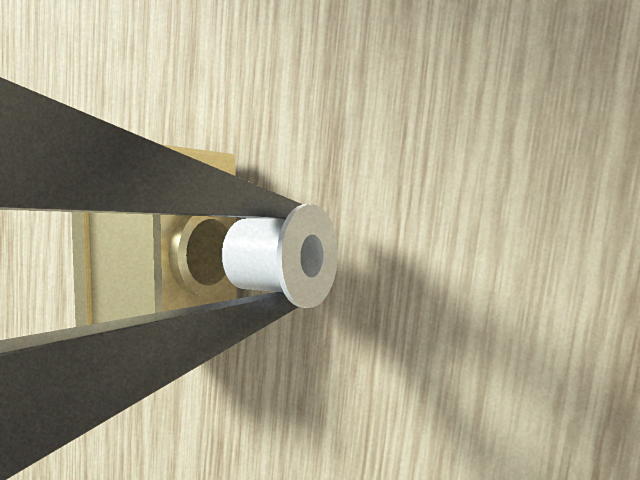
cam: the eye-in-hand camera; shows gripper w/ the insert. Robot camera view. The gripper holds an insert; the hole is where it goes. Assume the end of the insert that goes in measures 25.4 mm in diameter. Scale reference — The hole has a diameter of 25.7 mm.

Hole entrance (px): (210, 252)
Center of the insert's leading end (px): (246, 253)
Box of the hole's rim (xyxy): [186, 219, 232, 285]
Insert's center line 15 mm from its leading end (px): (280, 254)
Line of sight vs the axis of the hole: 48 degrees
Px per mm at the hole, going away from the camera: 1.8
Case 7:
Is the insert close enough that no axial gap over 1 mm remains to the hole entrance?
No
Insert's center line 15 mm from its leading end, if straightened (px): (281, 256)
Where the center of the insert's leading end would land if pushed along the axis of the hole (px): (208, 250)
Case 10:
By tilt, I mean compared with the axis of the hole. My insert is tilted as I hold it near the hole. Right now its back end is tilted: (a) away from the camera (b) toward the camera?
b
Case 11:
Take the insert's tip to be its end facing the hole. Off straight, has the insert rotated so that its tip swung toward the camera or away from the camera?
Away from the camera
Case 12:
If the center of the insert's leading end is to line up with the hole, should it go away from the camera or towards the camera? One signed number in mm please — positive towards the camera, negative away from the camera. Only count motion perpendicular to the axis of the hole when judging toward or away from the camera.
-1.4
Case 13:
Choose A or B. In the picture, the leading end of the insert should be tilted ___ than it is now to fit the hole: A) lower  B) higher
B
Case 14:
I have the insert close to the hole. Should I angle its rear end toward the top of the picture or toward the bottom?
Bottom
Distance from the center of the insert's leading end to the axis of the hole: 1.5 mm
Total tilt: 3 degrees
